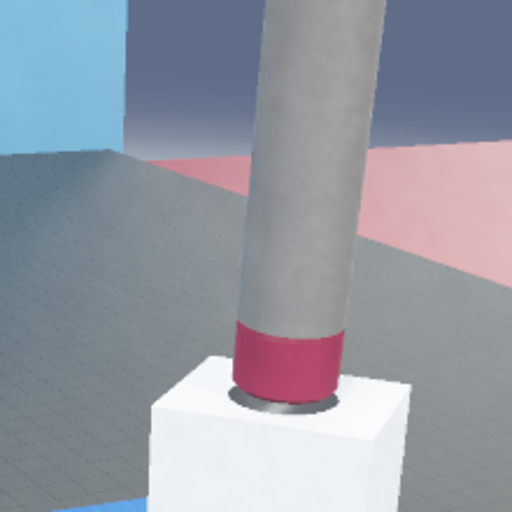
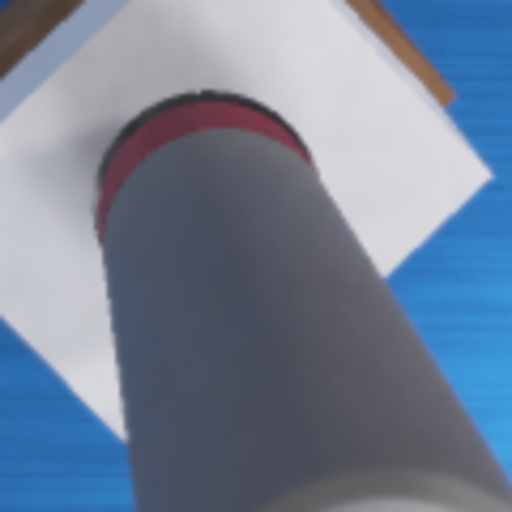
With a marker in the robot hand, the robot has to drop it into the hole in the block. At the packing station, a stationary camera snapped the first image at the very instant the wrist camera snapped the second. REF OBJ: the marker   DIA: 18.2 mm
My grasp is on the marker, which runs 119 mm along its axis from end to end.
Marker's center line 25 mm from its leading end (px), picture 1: [299, 243]
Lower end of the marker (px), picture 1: [284, 386]
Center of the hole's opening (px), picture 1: [283, 396]
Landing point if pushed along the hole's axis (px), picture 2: [208, 204]
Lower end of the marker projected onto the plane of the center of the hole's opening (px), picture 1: [283, 396]
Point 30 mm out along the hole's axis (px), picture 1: [296, 221]
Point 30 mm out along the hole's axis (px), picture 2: [217, 304]
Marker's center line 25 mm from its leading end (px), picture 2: [238, 293]

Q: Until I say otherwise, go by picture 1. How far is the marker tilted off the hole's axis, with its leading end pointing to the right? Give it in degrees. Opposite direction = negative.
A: -1.7

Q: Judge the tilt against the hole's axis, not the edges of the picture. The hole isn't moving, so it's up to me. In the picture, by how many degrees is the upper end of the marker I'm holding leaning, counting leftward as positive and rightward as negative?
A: -1.7°
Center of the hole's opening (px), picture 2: [207, 204]
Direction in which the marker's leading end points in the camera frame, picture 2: [-0.13, -0.05, 0.99]
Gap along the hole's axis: 1.9 mm

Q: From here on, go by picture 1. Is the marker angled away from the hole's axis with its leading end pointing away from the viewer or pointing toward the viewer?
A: Away
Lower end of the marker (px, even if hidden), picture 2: [208, 209]
